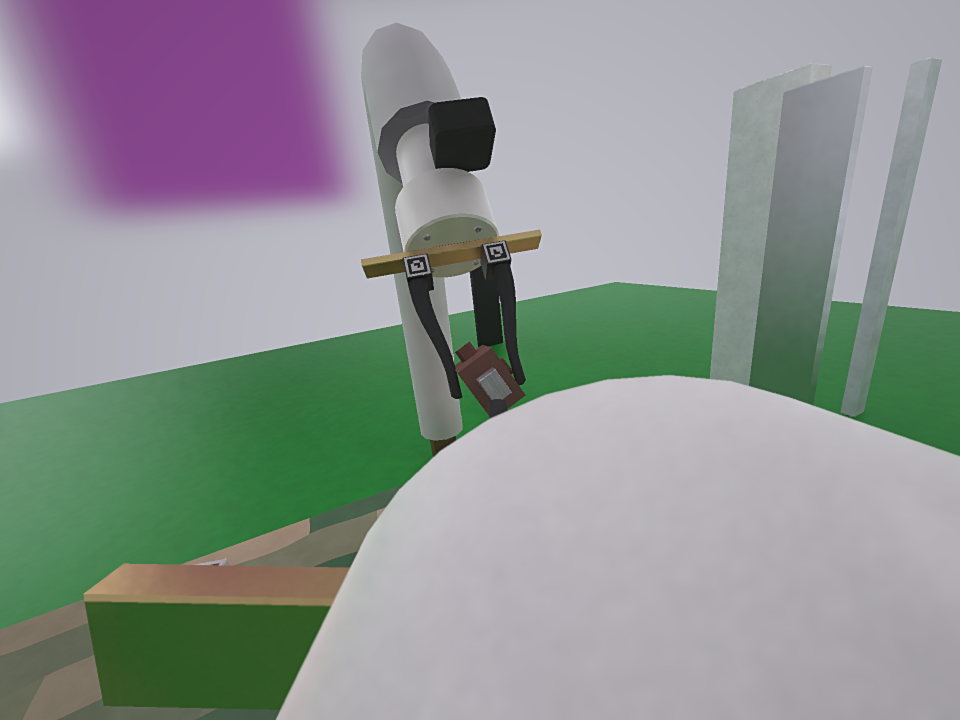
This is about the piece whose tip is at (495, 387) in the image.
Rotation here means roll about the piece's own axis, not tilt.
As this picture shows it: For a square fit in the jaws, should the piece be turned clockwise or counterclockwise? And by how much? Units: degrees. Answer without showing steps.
clockwise, 25°
